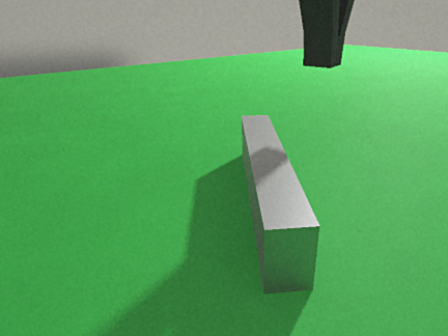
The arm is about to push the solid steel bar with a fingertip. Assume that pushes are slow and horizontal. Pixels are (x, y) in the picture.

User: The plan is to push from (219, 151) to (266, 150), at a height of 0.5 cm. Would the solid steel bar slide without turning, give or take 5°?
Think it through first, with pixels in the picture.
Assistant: In the picture, it goes mostly right.
The center of mass is at (266, 176). Projected to the push's height, it's at (266, 193).
The push's line passes above the center of mass.
Pushing right, above the center of mass, turns it clockwise.
Answer: No.
